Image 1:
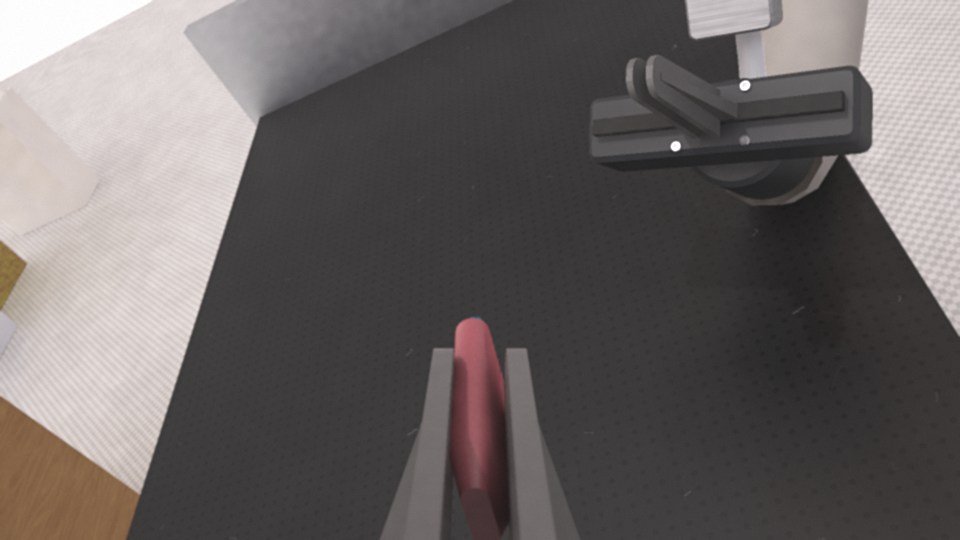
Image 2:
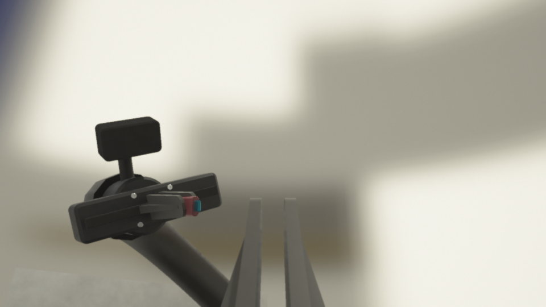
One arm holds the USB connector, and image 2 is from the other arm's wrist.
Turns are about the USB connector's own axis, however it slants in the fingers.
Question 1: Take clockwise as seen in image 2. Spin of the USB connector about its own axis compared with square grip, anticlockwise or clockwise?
Clockwise
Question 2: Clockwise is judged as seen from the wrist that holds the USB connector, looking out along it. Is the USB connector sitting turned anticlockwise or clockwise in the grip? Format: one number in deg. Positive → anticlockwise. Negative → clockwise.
15
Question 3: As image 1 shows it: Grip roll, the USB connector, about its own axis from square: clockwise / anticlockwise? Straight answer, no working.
Anticlockwise
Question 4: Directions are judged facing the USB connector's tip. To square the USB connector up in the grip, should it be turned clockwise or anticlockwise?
Anticlockwise
